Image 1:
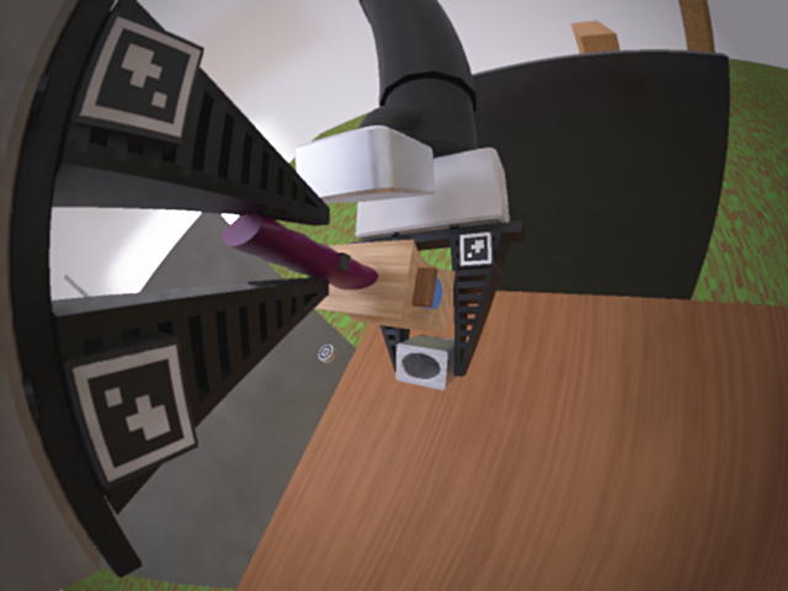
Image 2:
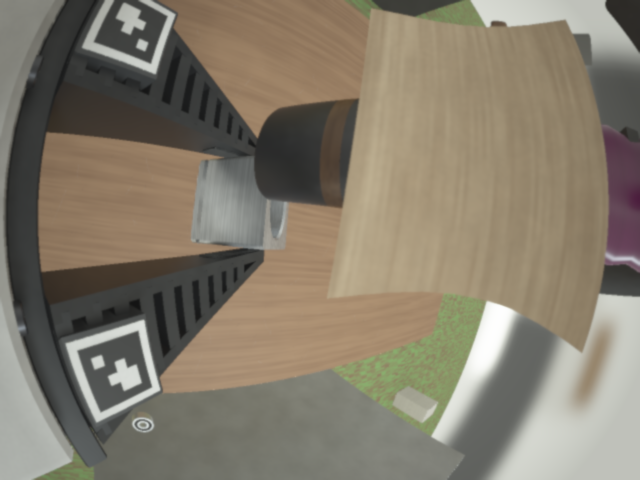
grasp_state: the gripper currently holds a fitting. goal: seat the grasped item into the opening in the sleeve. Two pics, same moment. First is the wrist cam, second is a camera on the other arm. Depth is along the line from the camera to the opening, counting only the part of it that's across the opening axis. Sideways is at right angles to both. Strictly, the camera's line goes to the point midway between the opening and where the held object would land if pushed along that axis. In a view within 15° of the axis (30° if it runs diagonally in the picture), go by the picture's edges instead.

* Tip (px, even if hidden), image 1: x=426, y=309
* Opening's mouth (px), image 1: x=420, y=366
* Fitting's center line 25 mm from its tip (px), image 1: x=396, y=296
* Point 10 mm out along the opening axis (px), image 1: x=411, y=372
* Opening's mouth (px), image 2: x=278, y=205
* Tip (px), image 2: x=275, y=152
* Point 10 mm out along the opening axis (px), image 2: x=309, y=207
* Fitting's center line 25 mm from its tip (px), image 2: x=405, y=153
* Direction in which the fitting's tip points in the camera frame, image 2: [-0.86, -0.17, 0.48]
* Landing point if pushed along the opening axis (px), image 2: x=234, y=154
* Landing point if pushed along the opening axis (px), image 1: x=434, y=307
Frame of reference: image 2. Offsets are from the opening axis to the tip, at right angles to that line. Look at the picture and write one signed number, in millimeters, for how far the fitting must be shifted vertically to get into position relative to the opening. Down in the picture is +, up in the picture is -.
+13.1 mm
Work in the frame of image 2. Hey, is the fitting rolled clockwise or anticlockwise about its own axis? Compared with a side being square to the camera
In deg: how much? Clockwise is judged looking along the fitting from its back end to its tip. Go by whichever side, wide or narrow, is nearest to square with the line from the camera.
21° clockwise
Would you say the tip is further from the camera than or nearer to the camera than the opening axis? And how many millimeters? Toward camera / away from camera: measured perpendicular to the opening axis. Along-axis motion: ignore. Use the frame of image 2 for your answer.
28.5 mm nearer
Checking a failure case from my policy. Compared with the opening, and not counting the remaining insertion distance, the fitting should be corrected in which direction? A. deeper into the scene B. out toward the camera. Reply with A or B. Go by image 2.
A
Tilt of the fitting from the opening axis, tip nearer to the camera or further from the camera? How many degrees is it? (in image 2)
19° further
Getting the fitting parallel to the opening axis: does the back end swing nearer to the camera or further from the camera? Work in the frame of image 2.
Further
